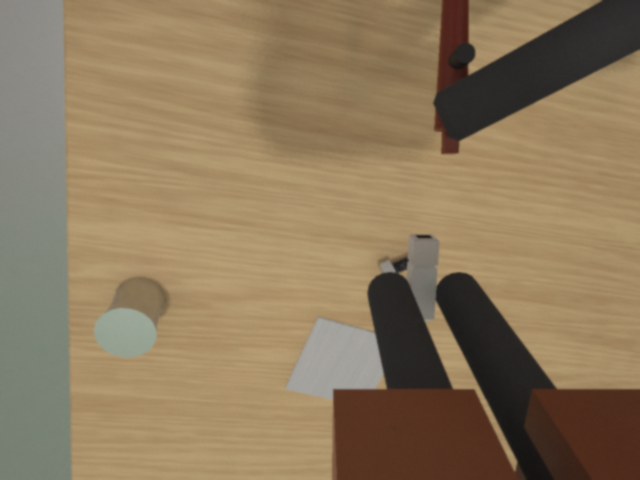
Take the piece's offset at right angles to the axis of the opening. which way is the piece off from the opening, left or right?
right
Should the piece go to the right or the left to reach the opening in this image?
The left
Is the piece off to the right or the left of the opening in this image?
The right
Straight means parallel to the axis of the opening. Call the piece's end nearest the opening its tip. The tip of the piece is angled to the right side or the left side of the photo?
It is angled to the right side.
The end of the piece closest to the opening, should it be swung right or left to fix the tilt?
It should be swung left.
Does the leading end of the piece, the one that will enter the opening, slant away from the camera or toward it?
toward
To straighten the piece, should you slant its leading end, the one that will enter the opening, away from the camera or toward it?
away
